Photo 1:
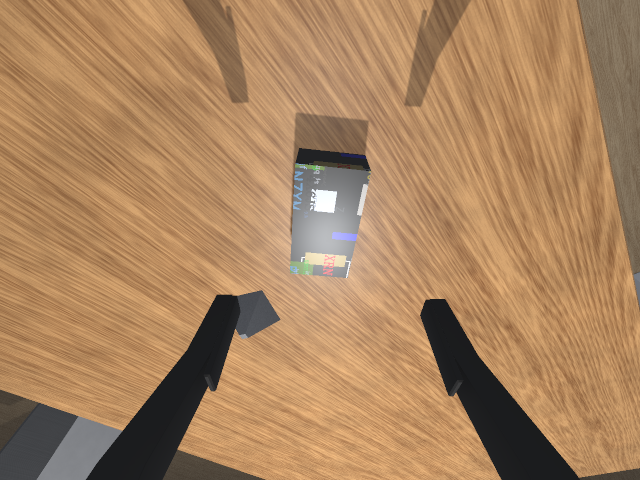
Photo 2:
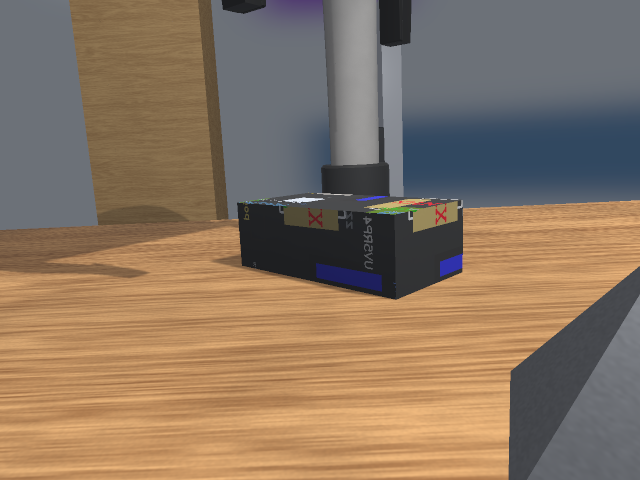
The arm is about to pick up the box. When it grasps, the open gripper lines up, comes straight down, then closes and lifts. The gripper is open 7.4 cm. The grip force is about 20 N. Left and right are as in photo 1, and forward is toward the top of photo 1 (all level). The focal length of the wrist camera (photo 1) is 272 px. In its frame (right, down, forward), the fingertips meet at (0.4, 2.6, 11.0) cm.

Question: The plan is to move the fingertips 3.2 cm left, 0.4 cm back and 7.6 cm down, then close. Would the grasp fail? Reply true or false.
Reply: true

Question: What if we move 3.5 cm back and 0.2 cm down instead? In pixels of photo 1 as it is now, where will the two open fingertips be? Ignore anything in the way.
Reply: (252, 347) and (405, 350)

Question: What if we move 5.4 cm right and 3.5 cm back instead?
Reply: (364, 354) and (518, 357)

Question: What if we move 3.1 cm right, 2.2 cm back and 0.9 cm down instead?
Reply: (316, 319) and (472, 323)

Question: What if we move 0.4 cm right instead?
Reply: (247, 303) and (431, 307)

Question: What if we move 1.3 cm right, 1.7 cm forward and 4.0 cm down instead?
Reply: (279, 216) and (432, 219)

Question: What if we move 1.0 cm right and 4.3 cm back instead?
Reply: (274, 361) and (423, 365)

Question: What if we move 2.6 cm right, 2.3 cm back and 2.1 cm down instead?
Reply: (307, 303) and (451, 306)

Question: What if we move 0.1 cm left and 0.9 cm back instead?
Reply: (241, 318) and (415, 321)
